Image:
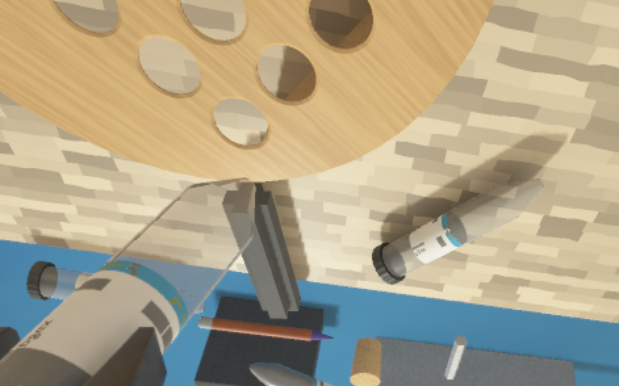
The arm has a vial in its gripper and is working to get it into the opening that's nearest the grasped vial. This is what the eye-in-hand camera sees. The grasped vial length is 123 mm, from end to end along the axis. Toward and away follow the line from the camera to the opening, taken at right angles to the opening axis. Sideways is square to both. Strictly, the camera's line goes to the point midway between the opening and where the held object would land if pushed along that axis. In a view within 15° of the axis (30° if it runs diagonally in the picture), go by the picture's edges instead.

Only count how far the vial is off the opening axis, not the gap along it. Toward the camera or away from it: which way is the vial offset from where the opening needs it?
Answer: Toward
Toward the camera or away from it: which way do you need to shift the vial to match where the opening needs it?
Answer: Away
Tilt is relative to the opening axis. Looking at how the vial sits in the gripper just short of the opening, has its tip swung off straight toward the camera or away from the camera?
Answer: Its tip has swung 5° away from the camera.
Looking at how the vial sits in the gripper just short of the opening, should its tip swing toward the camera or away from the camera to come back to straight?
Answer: Its tip should swing 5° toward the camera.
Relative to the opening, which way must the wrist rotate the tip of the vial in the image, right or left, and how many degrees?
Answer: Left, 14 degrees
